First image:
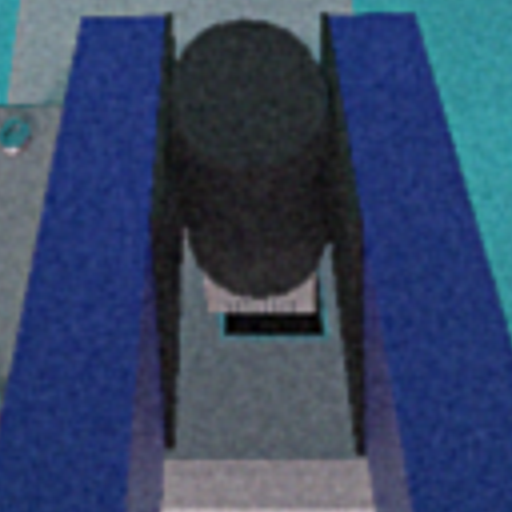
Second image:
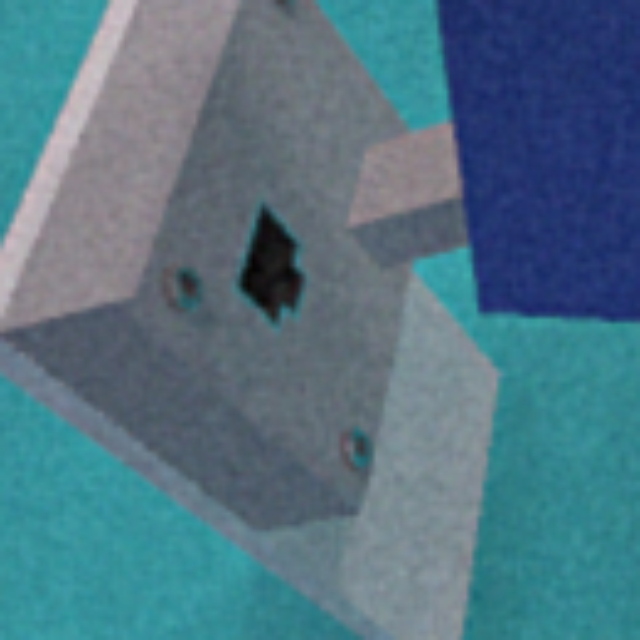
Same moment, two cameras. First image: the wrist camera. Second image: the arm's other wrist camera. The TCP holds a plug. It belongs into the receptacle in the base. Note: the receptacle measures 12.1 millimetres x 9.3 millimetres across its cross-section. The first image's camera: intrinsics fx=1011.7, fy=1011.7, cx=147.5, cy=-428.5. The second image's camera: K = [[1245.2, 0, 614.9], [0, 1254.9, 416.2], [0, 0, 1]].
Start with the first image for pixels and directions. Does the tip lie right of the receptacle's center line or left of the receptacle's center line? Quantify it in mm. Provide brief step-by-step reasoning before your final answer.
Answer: Tip at (259, 278), receptacle at (272, 301)
Gap along the axis ≈ 14.9 mm
Pushed straight in, it lands at (262, 326)
Its miss has a component of 10.7 px left
Scale that way ≈ 8.19 px/mm
Offset = 10.7 / 8.19 = 1.3 mm
=> Left, 1.3 mm
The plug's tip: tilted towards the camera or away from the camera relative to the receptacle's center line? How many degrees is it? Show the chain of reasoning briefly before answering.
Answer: If it were straight, the plug would be seen about 19° from end-on
It's seen about 19° from end-on
Its rear end leans 19 - 19 = 0°
=> 0°
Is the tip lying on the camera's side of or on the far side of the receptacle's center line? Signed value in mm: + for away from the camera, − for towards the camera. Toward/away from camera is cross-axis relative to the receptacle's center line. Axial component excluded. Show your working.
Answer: The first image: tip at (259, 278), receptacle at (272, 301)
The second image: tip at (372, 208), receptacle at (269, 264)
Let g be the gap along the axis, d the offset away from the first image's camera, and s the offset to the right in the first image
s ≈ -1.3 mm
In the first image it looks 2.1 mm out along the axis: 0.31 g + 0.95 d + 0.01 s = 2.1
In the second image it looks 11.8 mm out along the axis: 0.82 g + 0.37 d - 0.44 s = 11.8
Solving: g = 14.9 mm, d = -2.6 mm
=> -2.6
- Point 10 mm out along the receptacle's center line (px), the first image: (270, 269)
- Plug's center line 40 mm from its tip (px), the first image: (248, 105)
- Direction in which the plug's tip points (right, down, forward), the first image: [0.09, 0.80, 0.59]
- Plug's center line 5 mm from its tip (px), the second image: (413, 196)
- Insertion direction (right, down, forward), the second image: [-0.91, 0.17, 0.37]
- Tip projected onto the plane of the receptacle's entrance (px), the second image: (258, 240)
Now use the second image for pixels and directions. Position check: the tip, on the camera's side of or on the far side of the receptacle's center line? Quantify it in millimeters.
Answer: Camera's side, 0.6 mm
